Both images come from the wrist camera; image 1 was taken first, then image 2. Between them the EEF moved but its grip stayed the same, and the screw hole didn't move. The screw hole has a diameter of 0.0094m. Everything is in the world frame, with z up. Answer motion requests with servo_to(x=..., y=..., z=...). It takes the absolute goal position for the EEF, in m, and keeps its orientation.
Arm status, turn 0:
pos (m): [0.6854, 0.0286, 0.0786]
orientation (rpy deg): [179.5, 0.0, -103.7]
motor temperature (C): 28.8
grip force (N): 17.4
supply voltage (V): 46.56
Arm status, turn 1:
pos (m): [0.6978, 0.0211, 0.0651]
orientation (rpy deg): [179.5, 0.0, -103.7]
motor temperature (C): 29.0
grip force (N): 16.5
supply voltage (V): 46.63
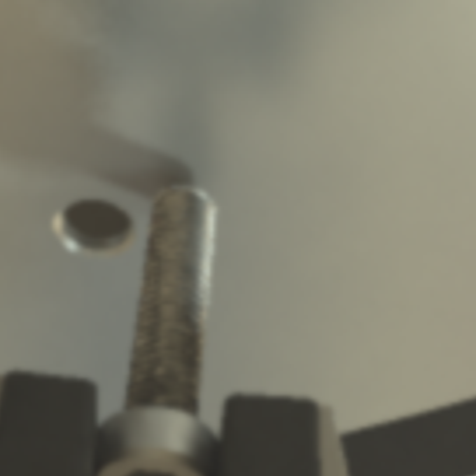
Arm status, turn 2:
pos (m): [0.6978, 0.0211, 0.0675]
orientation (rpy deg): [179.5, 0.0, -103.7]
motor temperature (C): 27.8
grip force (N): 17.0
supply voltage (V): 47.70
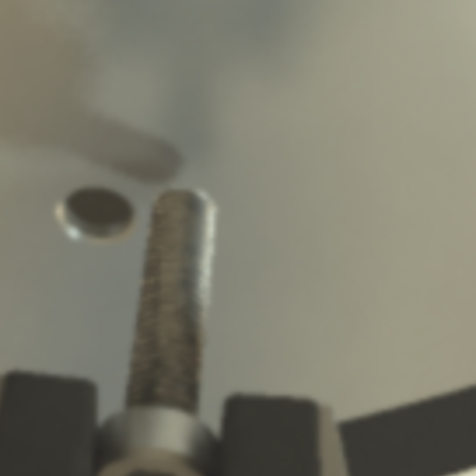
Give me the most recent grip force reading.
17.0 N
